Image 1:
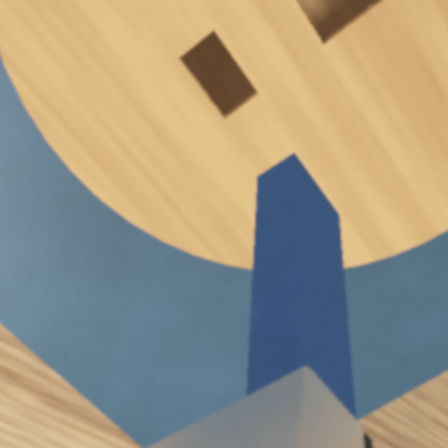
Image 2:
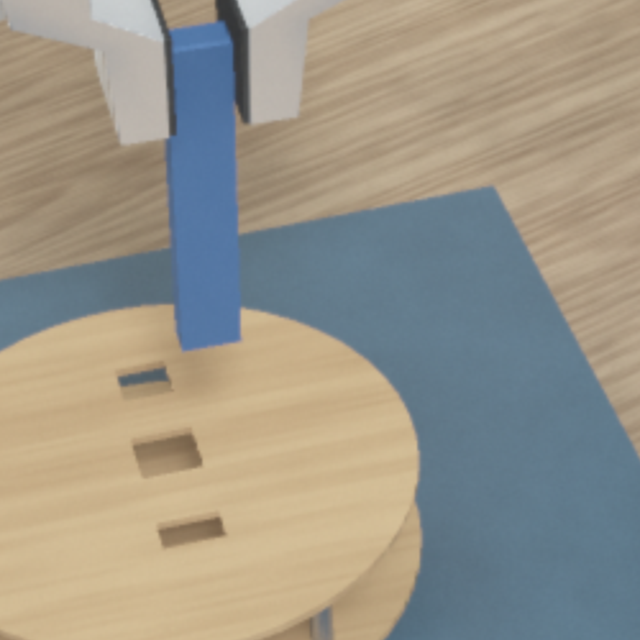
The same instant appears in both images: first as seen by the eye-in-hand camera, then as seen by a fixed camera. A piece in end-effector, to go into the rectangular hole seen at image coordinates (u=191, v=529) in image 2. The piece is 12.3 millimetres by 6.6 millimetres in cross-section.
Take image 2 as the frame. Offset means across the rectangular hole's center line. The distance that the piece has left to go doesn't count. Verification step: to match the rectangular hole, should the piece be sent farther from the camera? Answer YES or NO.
NO
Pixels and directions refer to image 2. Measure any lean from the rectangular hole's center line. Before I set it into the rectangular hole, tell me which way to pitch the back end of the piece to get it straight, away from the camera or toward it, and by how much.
Away from the camera by 6°
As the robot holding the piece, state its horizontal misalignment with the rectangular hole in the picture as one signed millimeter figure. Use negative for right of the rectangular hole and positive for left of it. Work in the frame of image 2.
-7.9 mm
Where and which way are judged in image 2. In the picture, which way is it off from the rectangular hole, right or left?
right
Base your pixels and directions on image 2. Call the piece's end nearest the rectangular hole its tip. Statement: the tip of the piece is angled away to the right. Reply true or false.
false
